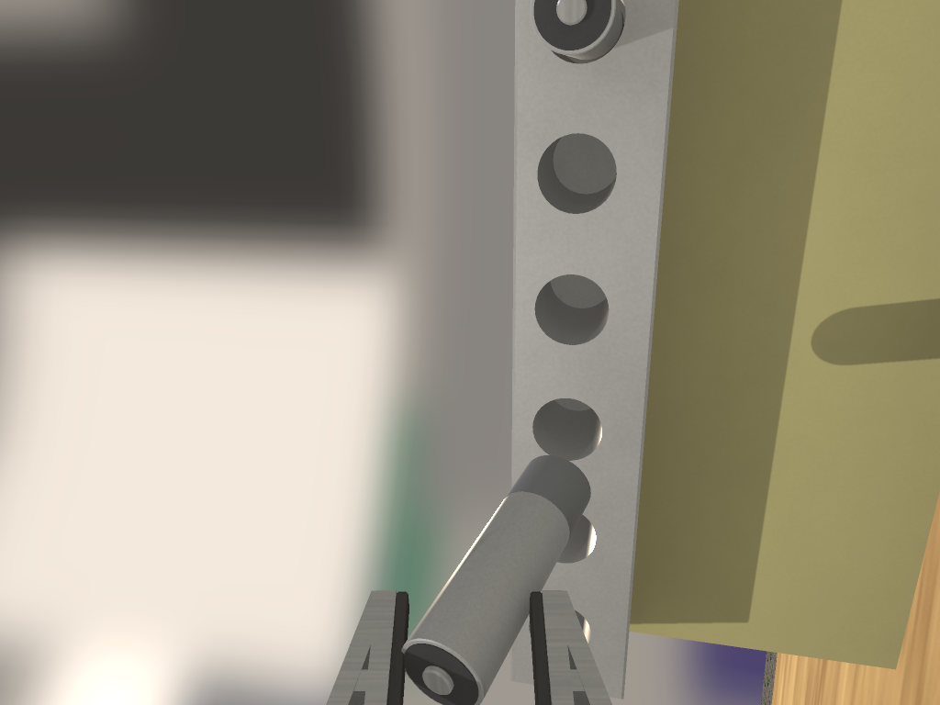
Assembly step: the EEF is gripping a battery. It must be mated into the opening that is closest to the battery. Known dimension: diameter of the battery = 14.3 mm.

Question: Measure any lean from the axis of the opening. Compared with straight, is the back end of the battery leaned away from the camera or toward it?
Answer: Away from the camera

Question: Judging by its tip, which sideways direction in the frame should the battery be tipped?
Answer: Left
